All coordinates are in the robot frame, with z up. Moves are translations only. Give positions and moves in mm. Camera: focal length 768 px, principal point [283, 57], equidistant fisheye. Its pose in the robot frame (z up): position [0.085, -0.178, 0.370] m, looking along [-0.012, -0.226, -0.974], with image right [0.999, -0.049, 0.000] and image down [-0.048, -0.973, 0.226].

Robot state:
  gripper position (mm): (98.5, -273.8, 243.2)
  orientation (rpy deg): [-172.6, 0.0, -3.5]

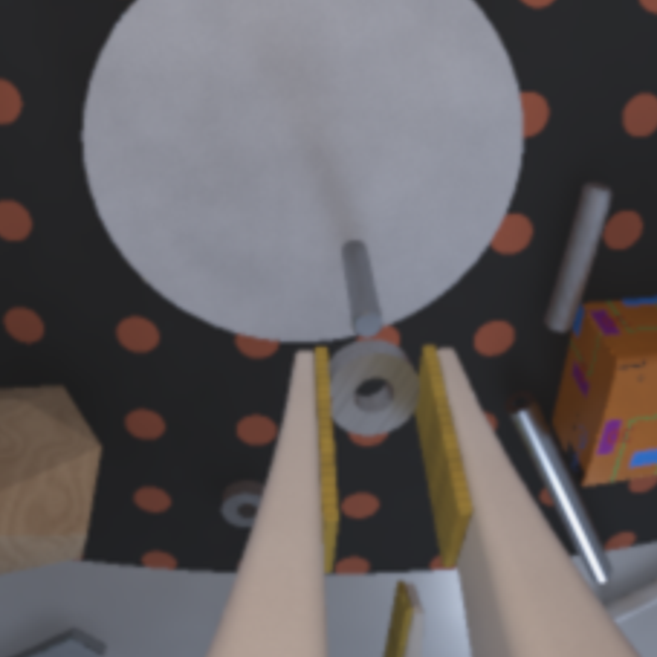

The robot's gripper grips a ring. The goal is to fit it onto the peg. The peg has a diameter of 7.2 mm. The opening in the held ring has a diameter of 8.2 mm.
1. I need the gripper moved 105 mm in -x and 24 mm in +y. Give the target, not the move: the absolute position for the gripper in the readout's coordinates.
(-6.5, -249.8, 243.2)
